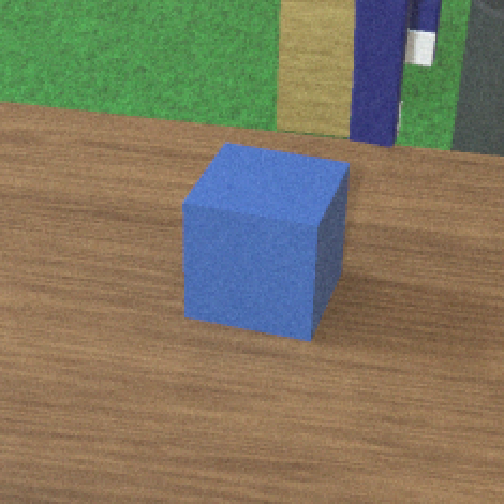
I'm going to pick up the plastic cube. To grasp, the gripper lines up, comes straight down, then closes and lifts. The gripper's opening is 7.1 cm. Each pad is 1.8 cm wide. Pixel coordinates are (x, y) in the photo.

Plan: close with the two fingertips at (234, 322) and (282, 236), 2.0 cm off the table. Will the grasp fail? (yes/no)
yes
